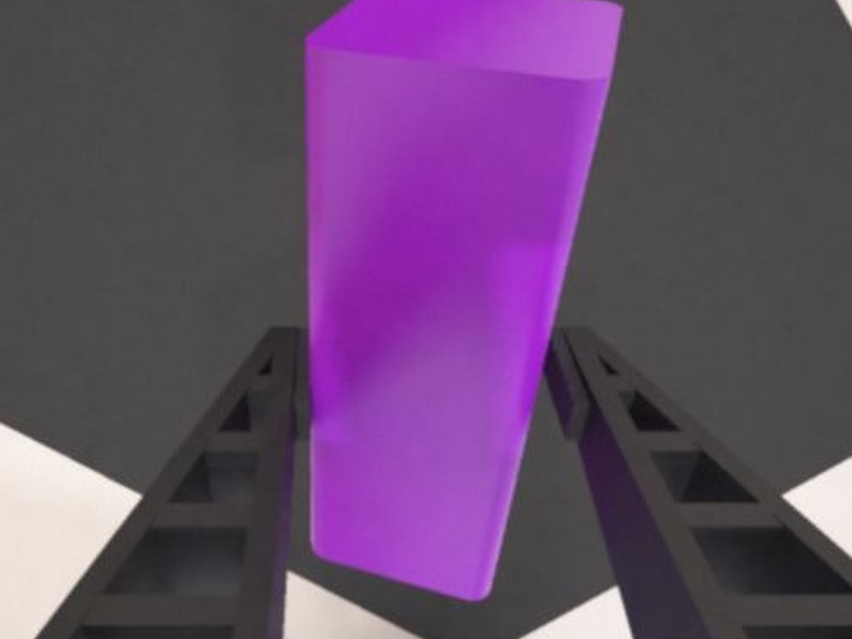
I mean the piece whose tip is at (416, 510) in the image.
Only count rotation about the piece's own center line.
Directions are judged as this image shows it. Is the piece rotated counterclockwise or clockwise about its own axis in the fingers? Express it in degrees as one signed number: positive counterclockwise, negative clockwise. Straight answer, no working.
-18
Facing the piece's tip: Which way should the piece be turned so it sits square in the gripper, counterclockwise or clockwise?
Clockwise
